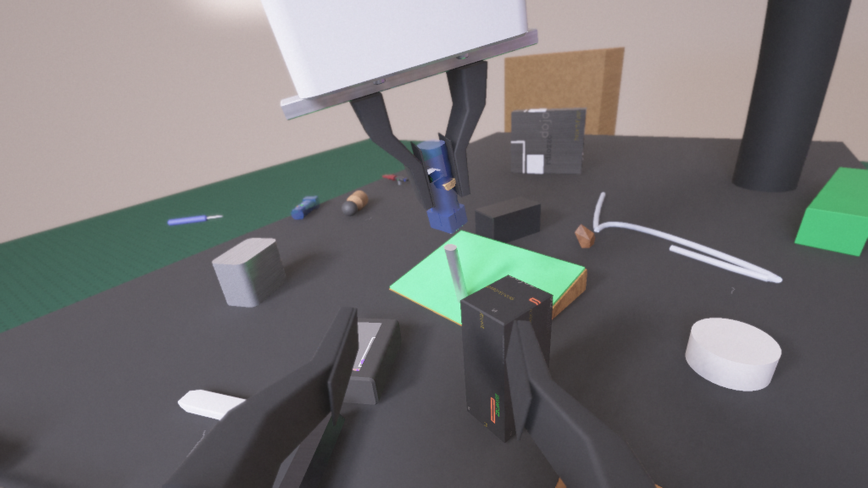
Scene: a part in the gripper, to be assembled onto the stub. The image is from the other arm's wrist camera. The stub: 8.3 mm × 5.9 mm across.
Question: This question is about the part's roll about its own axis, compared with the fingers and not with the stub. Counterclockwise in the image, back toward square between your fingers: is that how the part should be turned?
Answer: No
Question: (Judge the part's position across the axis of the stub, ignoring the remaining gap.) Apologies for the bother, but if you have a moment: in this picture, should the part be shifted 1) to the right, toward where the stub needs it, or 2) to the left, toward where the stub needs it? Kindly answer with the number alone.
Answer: 2
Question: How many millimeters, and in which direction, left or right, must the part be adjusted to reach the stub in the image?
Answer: 2.3 mm, left
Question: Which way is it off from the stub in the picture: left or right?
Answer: Right
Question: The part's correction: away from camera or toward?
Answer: Away from the camera.
